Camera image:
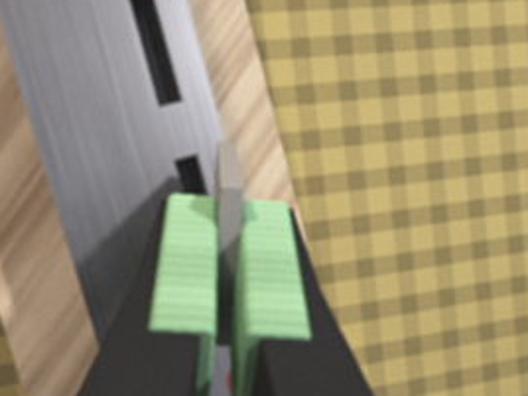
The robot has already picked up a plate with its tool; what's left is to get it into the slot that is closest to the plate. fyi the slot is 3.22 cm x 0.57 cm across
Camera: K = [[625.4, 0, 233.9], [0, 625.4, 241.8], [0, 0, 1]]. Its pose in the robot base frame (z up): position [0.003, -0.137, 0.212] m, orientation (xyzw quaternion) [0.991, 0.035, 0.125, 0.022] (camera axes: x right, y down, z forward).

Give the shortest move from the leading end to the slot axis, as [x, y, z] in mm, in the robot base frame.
[-2.3, -3.9, 0.0]
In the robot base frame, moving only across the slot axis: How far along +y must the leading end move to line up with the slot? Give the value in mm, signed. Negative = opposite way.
-4
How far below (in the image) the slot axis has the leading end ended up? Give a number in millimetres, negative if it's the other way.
-4
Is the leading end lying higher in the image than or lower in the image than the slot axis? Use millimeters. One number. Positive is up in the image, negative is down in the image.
4
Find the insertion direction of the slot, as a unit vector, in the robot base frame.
[0.00, 0.00, -1.00]
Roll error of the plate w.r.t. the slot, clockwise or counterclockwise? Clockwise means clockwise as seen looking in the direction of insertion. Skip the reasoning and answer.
clockwise
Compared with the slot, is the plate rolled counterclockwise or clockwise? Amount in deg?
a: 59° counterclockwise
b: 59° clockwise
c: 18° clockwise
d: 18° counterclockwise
c
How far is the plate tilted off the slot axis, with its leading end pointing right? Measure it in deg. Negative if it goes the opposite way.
12
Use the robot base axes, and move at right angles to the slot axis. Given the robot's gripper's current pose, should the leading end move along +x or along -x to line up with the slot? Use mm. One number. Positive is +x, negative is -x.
-2
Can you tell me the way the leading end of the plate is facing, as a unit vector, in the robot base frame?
[0.18, 0.28, -0.94]
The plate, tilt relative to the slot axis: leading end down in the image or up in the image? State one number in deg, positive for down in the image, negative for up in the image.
-15
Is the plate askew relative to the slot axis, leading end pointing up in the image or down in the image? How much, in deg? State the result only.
up, 15°
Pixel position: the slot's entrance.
(201, 216)
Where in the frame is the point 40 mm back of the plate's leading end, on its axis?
(224, 255)
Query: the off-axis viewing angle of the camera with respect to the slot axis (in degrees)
11°
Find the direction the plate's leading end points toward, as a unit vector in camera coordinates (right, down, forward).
[-0.04, -0.32, 0.95]
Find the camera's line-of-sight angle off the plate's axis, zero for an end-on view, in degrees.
15°
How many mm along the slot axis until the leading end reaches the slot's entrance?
Unclear from nearly end-on: about 3 to 21 mm. A look from the side would settle it.
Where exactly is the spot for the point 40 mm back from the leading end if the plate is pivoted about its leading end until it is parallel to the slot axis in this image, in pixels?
(268, 200)
